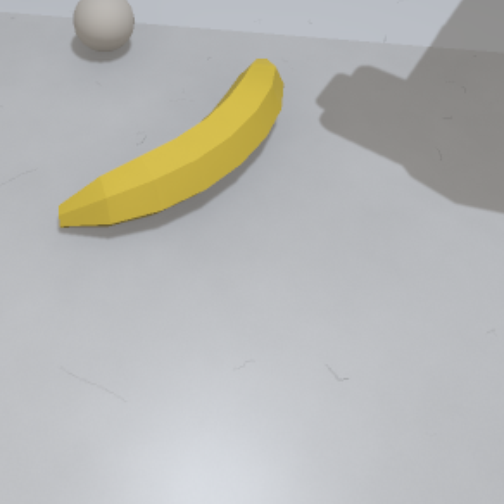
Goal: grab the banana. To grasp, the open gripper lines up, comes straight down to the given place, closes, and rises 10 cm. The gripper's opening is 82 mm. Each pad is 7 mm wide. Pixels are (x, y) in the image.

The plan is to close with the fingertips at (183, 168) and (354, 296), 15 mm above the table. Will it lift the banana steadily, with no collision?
No.
